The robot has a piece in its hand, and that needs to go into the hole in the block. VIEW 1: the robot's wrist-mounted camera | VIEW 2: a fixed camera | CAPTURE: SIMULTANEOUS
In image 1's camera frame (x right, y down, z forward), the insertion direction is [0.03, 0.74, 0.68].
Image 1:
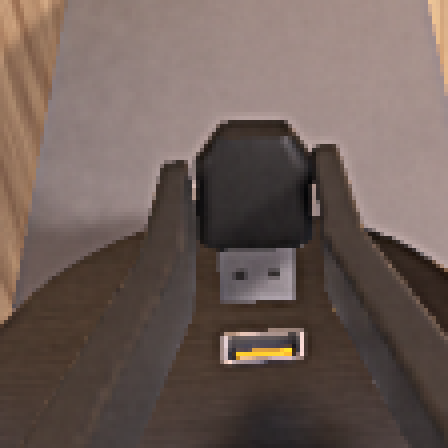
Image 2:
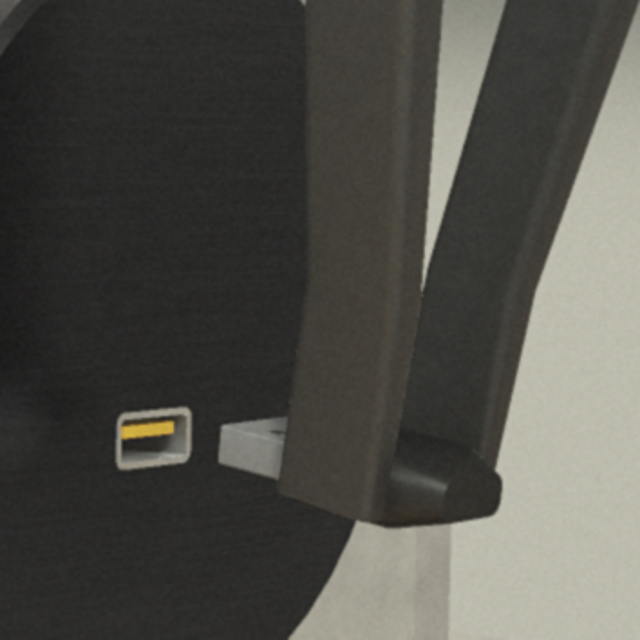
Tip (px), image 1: (257, 292)
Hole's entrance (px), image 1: (262, 346)
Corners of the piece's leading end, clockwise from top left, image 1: (220, 285), (293, 282), (295, 300), (220, 303)
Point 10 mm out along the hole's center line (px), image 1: (258, 306)
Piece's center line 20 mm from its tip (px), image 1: (255, 193)
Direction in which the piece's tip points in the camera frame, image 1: [-0.02, 0.81, 0.59]
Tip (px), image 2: (252, 439)
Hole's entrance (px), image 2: (154, 438)
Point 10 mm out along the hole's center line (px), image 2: (221, 445)
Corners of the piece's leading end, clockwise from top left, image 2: (220, 424), (287, 416), (283, 453), (216, 463)
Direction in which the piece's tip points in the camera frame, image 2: [-0.73, -0.14, 0.67]
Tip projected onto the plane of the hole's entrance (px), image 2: (153, 428)
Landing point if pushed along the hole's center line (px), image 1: (263, 351)
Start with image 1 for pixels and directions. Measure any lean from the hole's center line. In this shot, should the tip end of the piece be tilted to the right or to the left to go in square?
It should be tilted to the right.
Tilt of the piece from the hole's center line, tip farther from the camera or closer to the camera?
Closer
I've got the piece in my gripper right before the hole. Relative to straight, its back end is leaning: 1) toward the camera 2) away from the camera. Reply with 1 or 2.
2
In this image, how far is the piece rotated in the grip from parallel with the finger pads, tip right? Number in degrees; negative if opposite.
-6
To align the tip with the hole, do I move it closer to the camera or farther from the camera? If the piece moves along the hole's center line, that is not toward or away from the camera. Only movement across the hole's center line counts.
Farther
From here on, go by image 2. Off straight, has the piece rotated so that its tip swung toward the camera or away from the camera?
Away from the camera
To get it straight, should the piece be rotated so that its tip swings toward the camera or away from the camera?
Toward the camera
